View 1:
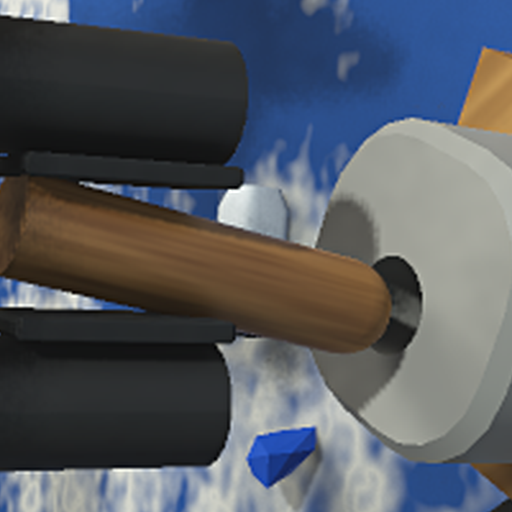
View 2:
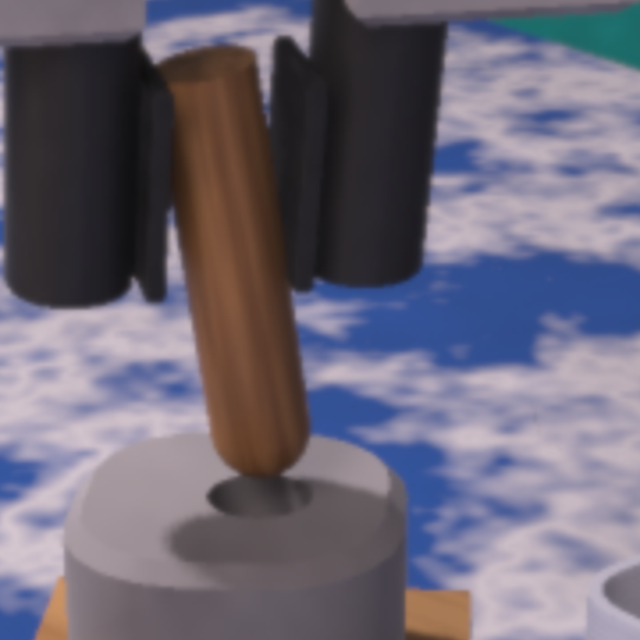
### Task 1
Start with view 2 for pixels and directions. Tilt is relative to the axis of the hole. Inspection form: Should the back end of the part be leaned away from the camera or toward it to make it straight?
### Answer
The back end should be leaned 4° away from the camera.

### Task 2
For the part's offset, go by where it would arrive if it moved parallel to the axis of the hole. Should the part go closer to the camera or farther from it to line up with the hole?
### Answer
Closer

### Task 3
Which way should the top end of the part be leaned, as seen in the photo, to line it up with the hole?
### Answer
Right

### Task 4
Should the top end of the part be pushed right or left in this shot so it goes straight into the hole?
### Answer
Right.

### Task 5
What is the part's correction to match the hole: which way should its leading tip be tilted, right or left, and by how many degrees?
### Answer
Left, 8 degrees
